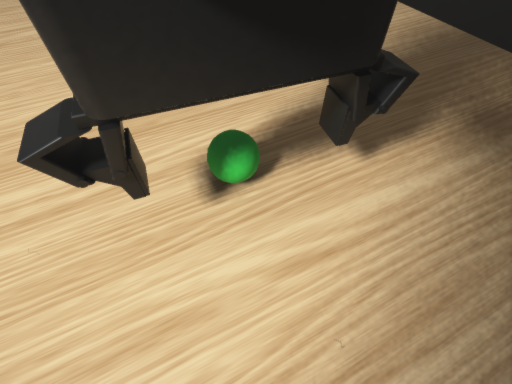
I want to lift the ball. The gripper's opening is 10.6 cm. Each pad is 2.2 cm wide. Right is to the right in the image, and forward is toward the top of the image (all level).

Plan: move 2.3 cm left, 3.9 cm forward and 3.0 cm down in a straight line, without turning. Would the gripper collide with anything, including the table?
No
